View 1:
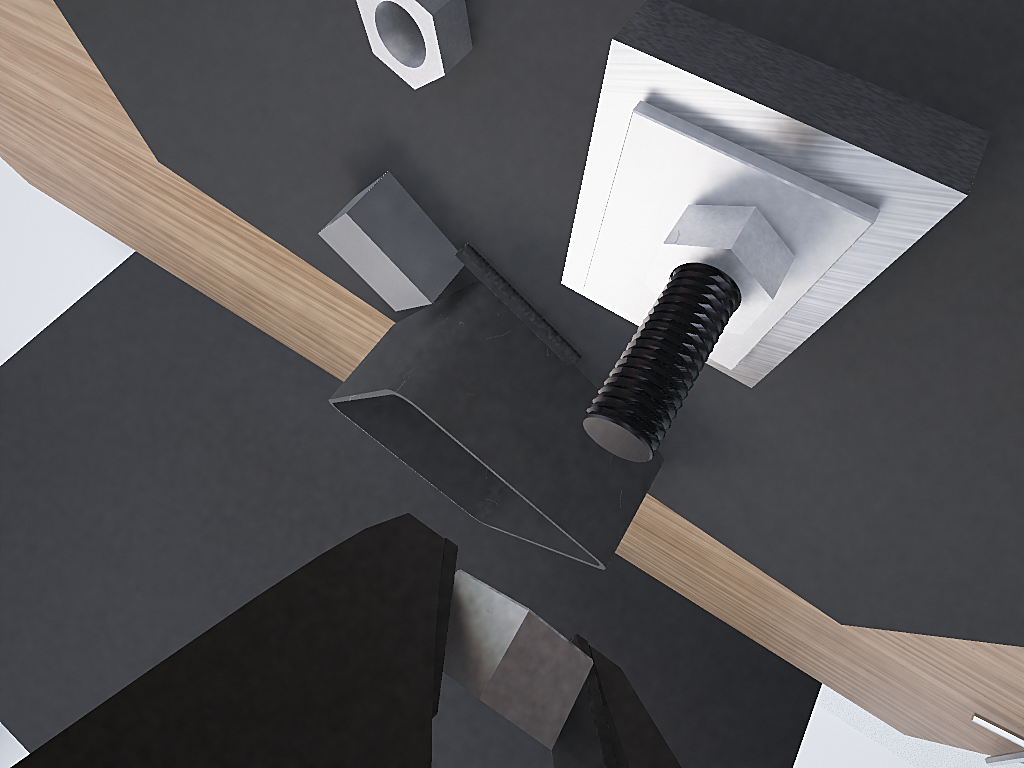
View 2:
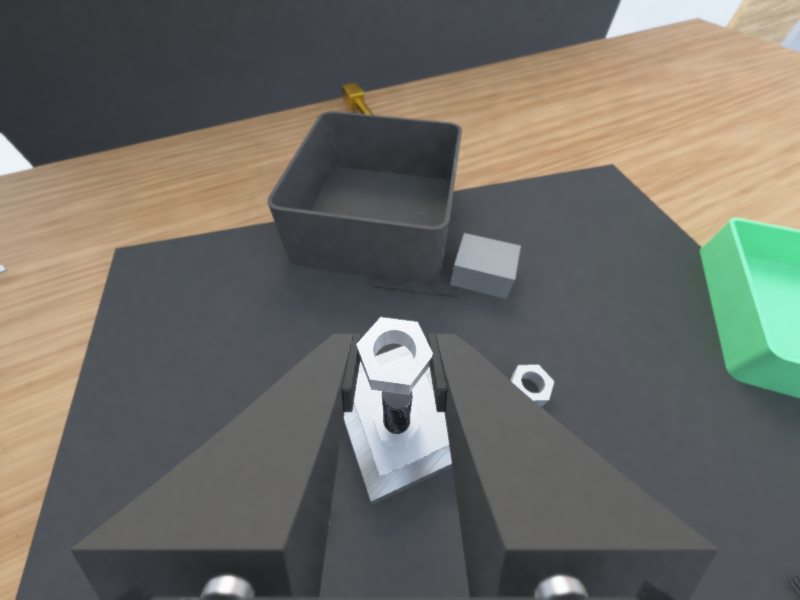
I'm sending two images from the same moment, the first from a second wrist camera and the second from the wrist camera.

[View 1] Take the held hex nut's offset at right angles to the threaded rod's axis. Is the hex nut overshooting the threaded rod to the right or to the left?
right

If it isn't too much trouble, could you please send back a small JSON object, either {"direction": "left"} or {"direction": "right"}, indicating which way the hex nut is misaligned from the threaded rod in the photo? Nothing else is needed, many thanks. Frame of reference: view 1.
{"direction": "right"}

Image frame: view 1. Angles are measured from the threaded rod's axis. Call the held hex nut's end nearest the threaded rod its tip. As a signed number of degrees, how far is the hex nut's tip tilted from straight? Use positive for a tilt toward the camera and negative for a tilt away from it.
-5°
